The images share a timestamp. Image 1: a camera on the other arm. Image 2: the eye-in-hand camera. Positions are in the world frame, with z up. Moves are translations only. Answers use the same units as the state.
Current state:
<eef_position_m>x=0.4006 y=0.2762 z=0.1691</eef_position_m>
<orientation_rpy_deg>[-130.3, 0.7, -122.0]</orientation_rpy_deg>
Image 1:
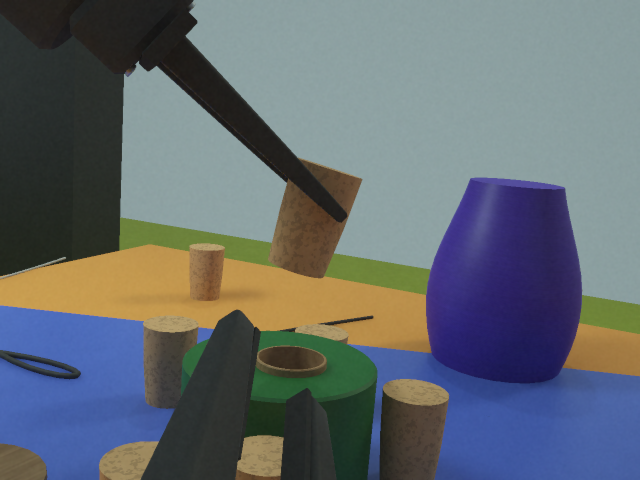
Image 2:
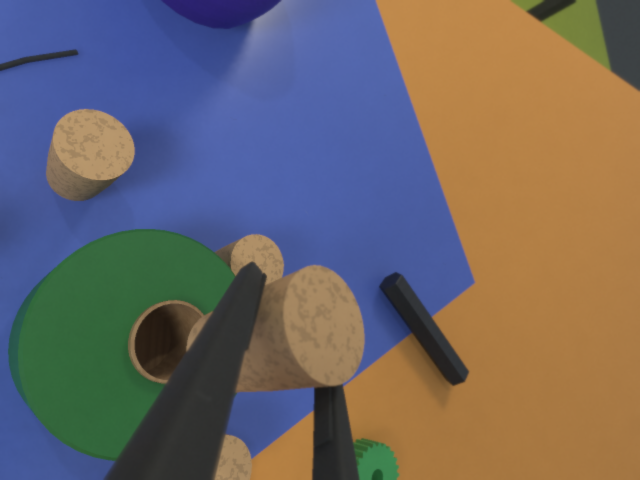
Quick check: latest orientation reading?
[-130.3, 0.7, -122.0]
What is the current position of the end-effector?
x=0.4006 y=0.2762 z=0.1691
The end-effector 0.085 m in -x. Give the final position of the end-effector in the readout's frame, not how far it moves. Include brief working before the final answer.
Now at x=0.4006 y=0.2762 z=0.1691
Move by x=-0.0850 y=0.0000 z=0.0000
x: 0.4006 - 0.0850 = 0.3156
y: 0.2762 + 0.0000 = 0.2762
z: 0.1691 + 0.0000 = 0.1691
So: x=0.3156 y=0.2762 z=0.1691
